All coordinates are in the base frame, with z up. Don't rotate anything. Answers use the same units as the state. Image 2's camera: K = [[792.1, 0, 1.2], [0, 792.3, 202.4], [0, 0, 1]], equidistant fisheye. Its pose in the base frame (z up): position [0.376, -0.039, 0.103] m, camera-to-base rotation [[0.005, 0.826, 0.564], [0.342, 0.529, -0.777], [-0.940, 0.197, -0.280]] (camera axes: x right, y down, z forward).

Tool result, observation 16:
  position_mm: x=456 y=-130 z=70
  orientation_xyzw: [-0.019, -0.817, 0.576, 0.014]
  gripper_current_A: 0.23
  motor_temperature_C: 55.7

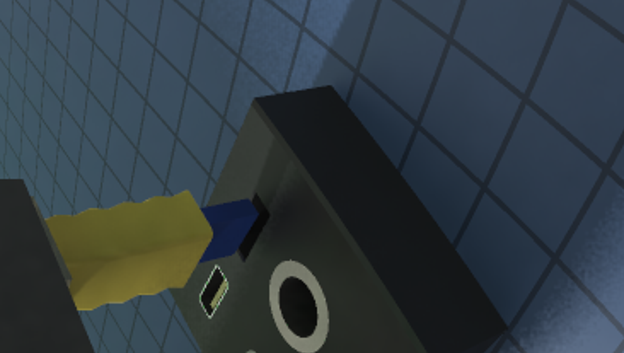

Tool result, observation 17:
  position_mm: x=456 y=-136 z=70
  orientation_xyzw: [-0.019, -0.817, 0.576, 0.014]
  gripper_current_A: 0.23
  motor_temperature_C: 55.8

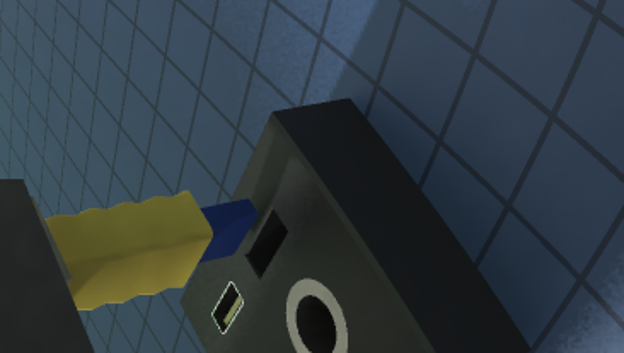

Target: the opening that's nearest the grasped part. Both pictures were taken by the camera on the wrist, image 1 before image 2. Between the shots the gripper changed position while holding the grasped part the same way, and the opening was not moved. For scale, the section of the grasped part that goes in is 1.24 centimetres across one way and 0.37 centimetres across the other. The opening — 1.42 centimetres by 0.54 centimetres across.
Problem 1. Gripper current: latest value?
0.23 A
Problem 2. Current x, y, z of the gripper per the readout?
x=456 y=-136 z=70
